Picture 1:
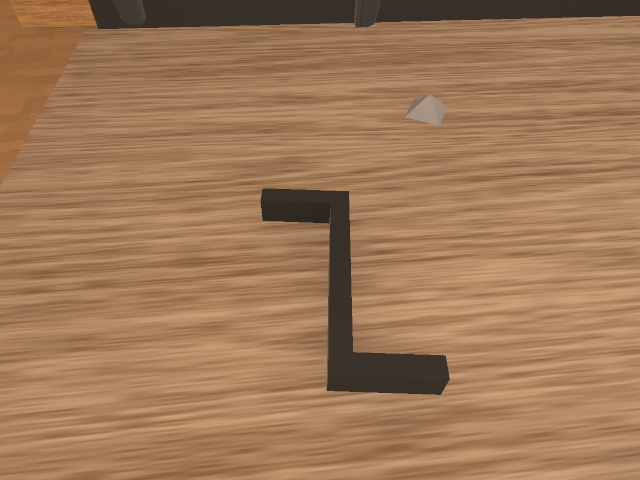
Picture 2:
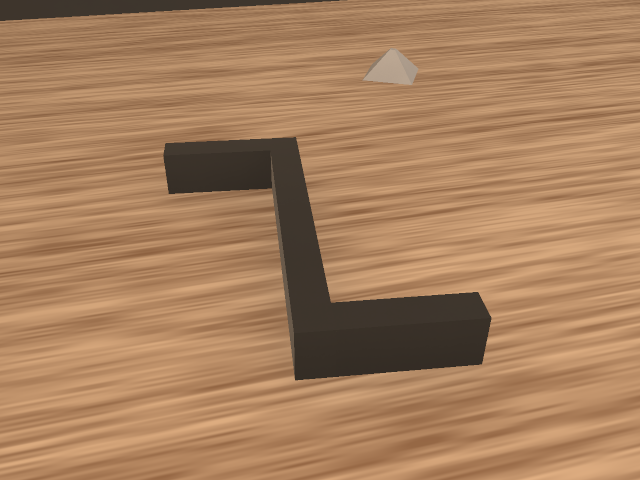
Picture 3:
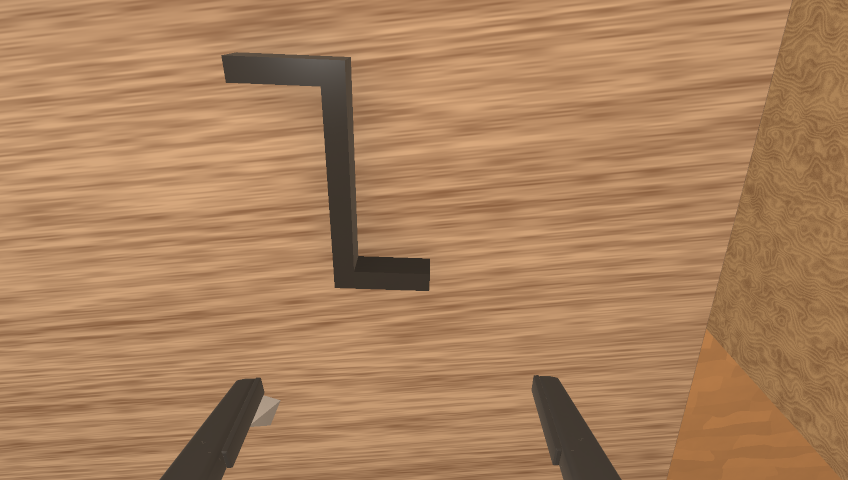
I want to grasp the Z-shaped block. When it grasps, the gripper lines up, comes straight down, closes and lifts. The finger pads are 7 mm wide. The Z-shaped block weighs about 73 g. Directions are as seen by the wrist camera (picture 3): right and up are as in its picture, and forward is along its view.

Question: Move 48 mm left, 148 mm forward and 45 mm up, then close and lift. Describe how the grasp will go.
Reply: The fingers miss it, and close on air.

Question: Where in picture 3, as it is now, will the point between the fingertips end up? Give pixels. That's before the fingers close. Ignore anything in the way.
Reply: [338, 241]

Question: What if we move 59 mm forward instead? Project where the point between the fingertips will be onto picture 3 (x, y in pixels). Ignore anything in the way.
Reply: [404, 340]

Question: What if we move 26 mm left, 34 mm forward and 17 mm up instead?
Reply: [337, 312]

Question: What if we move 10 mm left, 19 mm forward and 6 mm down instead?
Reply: [372, 383]

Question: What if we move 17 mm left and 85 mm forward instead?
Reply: [374, 328]

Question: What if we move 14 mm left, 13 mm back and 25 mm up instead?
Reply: [346, 311]

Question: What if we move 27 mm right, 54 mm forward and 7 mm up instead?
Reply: [466, 327]

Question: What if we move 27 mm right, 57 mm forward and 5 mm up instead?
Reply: [464, 330]

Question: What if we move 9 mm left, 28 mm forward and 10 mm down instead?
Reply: [377, 383]
